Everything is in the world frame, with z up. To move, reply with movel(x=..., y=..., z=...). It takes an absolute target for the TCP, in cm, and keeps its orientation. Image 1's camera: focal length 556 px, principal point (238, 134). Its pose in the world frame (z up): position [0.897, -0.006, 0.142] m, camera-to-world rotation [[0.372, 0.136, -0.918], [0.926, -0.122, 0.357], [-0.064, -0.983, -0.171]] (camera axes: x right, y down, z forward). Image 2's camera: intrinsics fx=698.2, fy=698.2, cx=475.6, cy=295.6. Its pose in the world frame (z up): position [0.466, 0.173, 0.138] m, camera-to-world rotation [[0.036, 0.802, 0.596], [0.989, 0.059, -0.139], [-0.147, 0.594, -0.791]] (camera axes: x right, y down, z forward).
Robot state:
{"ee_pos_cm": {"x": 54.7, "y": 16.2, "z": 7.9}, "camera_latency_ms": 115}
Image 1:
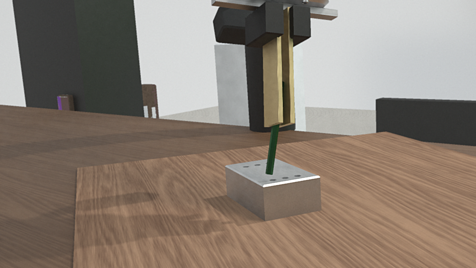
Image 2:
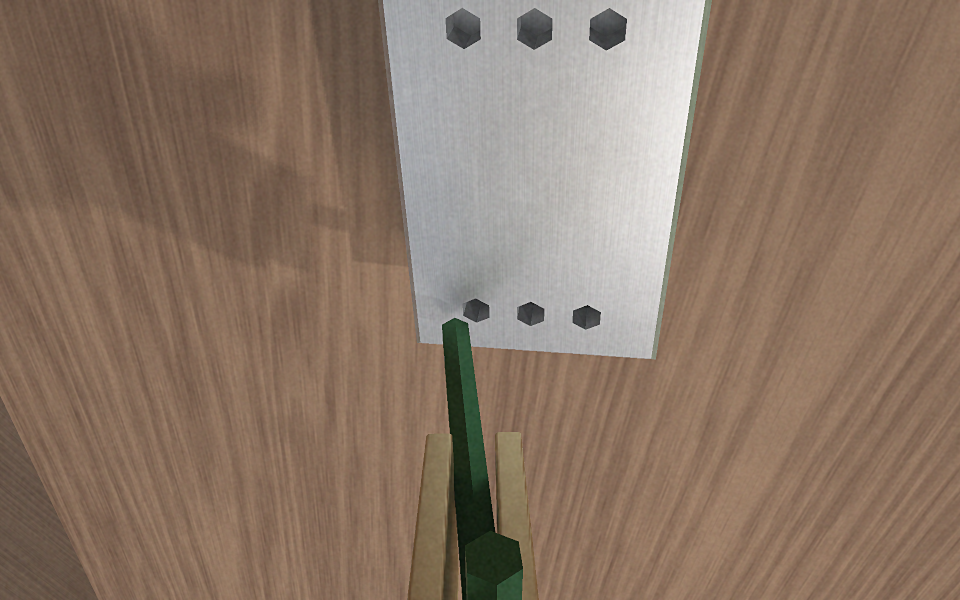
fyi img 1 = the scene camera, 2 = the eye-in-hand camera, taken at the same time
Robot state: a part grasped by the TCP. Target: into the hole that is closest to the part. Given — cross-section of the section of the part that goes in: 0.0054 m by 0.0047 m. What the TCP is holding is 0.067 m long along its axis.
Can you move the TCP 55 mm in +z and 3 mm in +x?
movel(x=55.0, y=16.2, z=13.4)
